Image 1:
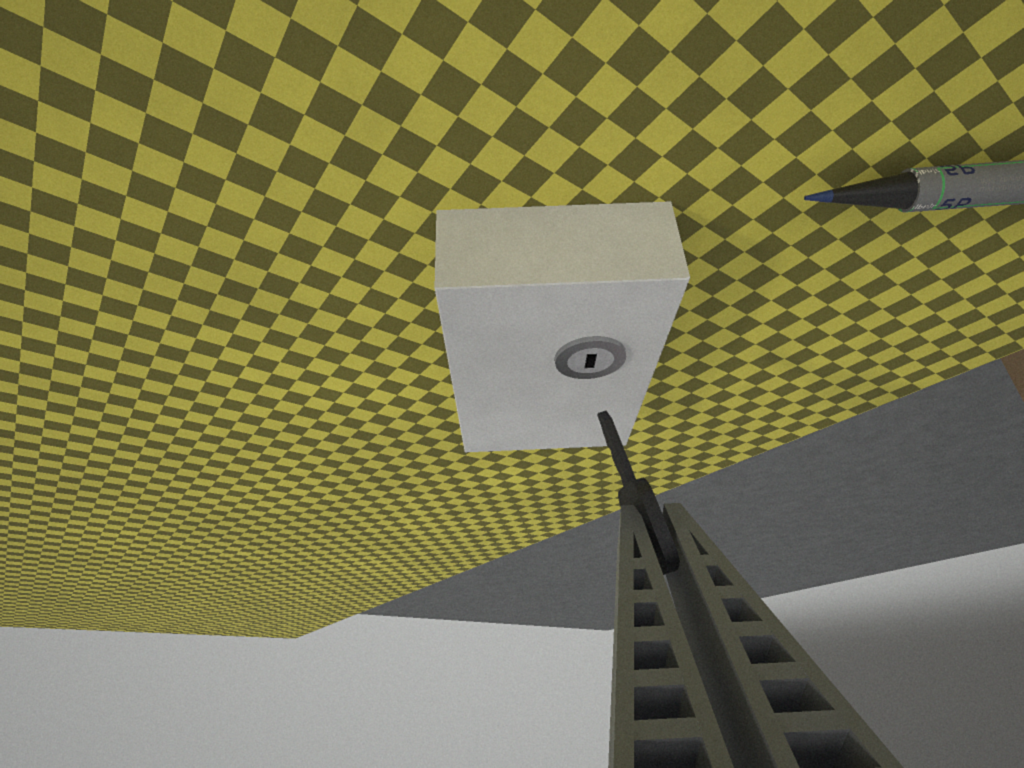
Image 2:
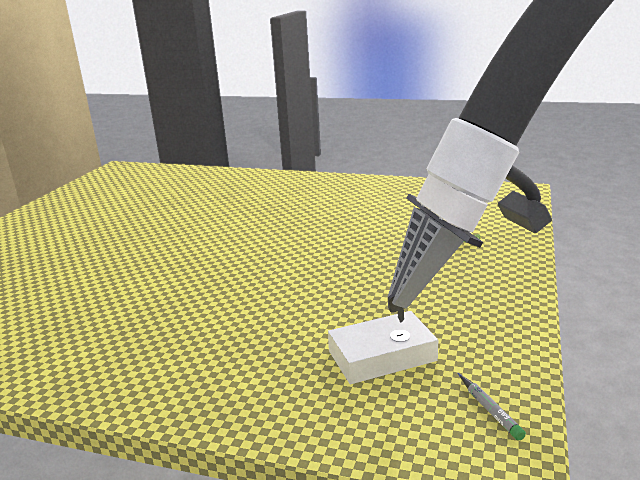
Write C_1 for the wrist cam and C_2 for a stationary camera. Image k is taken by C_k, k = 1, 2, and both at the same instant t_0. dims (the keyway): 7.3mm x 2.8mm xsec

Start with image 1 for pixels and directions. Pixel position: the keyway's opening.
(590, 361)
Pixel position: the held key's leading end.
(601, 412)
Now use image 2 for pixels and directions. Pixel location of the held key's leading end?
(400, 321)
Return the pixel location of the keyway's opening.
(400, 335)
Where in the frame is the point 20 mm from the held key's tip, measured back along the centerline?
(399, 308)
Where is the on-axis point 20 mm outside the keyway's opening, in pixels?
(400, 317)
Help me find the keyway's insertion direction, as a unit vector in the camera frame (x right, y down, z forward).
[0.04, 0.90, 0.43]
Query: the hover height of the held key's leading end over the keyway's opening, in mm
16.1 mm
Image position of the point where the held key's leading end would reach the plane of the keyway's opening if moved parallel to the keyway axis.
(400, 335)
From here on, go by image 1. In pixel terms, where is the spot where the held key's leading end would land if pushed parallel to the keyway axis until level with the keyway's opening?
(594, 360)
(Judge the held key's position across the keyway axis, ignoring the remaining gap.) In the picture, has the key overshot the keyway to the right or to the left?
It has overshot to the right.
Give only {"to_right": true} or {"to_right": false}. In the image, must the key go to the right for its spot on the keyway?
{"to_right": false}
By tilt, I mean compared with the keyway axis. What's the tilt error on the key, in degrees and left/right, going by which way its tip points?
13° left
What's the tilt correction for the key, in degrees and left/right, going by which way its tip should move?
13° right
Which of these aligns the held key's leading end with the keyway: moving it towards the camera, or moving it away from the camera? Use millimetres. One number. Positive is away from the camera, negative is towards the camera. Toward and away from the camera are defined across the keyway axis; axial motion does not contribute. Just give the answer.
0.1
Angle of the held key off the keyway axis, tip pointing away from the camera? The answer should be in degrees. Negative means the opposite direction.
-13
